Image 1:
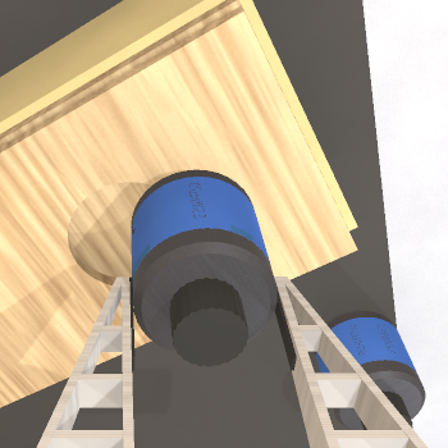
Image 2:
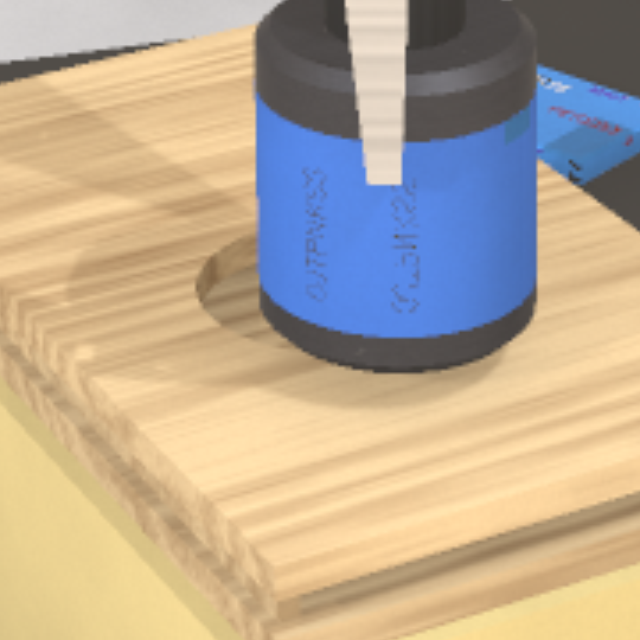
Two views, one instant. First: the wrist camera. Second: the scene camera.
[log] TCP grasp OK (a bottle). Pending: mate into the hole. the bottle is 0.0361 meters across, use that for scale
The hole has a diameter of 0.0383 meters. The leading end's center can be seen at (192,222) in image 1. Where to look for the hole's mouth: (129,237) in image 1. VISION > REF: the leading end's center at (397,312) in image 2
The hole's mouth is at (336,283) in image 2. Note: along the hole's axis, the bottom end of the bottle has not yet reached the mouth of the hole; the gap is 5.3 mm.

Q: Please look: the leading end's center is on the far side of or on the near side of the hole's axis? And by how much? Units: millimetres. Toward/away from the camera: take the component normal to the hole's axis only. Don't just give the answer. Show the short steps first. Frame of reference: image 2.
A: Image 2: leading end at (397,312), hole at (336,283)
Image 1: leading end at (192,222), hole at (129,237)
Let g be the gap along the axis, d the offset away from image 2's camera, and s the offset to the right in image 2
s ≈ 8.0 mm
In image 2 it looks -3.9 mm out along the axis: 0.89 g + 0.46 d = -3.9
In image 1 it looks 18.4 mm across the axis (right is positive): -1.0 d - 0.01 s = 18.4
Solving: g = 5.2 mm, d = -18.5 mm
Answer: 18.5 mm to the near side

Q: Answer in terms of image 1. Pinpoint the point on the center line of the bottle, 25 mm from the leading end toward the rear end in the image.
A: (199,270)

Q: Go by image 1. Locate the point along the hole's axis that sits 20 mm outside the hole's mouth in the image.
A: (130,275)

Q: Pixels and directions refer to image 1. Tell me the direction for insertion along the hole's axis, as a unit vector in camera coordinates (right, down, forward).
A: [0.01, -0.62, 0.78]

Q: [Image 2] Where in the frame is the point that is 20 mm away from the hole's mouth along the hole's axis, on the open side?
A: (332,148)

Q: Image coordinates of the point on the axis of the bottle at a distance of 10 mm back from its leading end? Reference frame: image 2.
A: (396,243)

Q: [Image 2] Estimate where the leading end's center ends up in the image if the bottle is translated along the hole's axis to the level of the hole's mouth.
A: (398,349)

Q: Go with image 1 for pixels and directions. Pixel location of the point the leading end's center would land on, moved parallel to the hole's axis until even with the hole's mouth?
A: (190,212)

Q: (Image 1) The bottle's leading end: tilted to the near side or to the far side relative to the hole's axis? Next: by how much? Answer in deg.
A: 1 degree to the far side
